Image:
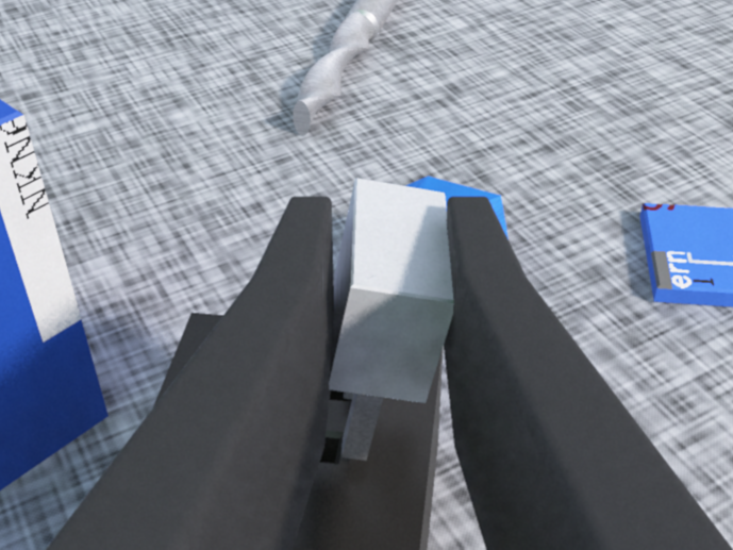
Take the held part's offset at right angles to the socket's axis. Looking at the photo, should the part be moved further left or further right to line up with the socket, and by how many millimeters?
Further left, 3.9 mm
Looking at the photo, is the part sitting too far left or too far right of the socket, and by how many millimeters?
Too far right, 3.9 mm
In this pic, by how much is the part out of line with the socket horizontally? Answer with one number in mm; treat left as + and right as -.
-3.9 mm
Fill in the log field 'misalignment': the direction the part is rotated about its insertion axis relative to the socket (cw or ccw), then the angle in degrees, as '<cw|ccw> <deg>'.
ccw 7.0
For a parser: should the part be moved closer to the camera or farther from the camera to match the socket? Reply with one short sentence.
It should be moved farther from the camera.
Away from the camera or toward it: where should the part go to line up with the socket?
Away from it
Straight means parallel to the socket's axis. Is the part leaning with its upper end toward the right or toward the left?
Its upper end is leaning toward the right.
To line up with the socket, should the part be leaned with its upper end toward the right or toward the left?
Its upper end should be leaned toward the left.
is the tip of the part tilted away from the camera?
no
